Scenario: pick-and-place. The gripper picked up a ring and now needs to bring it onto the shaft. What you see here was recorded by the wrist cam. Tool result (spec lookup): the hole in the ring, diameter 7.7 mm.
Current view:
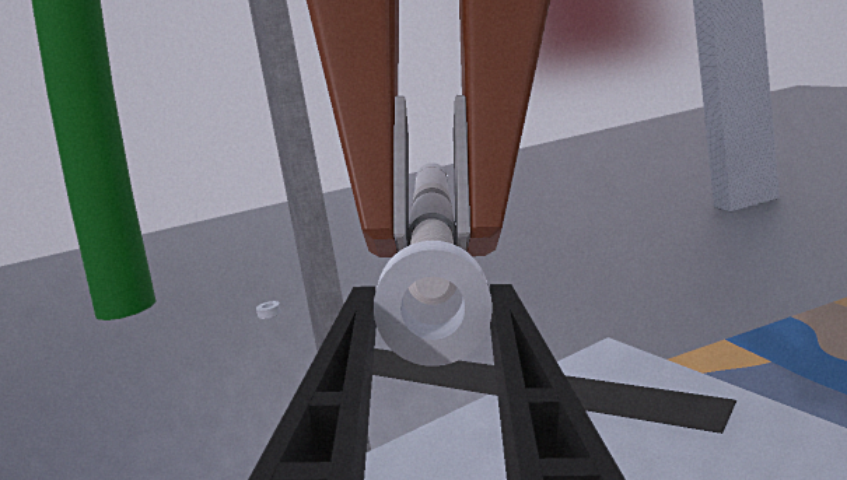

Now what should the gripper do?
It's lined up and straight, so slide it straight on.

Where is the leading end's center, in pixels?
(432, 295)

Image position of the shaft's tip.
(432, 281)

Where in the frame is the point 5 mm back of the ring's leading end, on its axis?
(432, 306)

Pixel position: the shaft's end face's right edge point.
(449, 281)

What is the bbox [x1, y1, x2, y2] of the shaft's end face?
[415, 264, 449, 297]

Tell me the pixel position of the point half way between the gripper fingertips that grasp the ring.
(432, 301)

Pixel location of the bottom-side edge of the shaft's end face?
(432, 298)

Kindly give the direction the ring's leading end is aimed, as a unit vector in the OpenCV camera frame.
[0.00, -0.07, 1.00]

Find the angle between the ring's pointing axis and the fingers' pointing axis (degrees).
20 degrees

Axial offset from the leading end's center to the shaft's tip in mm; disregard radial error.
Hard to tell from nearly end-on: about 1 to 13 mm. A side view would help.

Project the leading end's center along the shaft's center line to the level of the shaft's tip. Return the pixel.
(432, 280)
